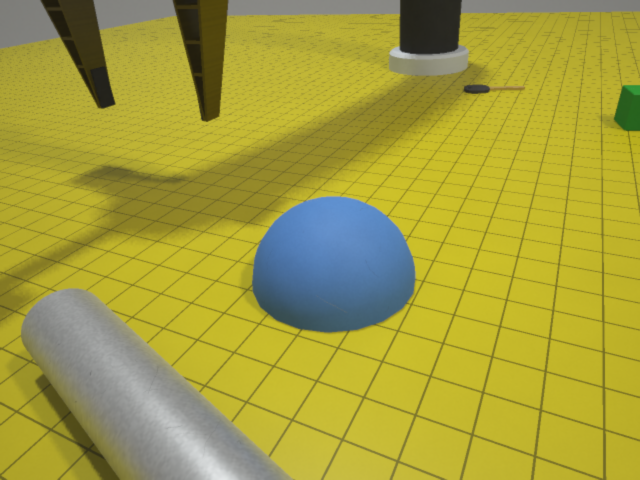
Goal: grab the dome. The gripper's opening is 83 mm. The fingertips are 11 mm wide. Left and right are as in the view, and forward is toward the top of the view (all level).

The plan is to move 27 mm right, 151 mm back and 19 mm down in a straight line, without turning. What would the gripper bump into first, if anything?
Nothing
